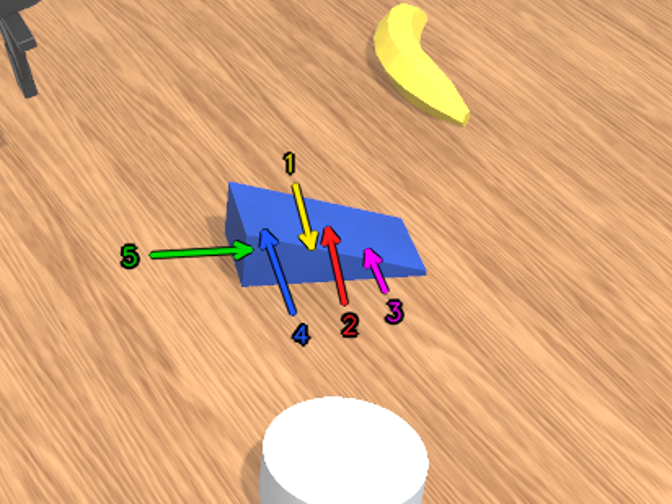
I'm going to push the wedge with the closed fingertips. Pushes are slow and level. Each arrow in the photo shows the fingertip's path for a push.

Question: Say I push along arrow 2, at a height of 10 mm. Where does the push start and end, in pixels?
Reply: From (344, 303) to (328, 229)

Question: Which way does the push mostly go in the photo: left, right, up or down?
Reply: up

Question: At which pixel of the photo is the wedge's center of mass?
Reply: (301, 238)

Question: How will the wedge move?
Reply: It slides, and turns counterclockwise by about 40° (seen from above).
